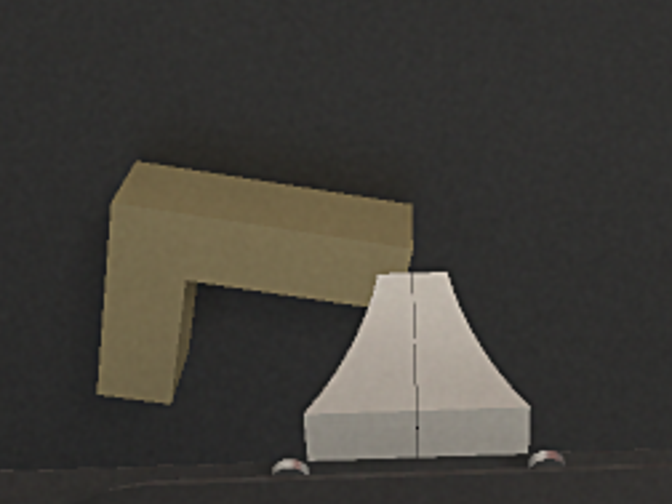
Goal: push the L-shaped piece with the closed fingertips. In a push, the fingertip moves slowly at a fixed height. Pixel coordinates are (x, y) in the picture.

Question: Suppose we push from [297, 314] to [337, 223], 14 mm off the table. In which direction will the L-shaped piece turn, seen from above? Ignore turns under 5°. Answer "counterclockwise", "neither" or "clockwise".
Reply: counterclockwise
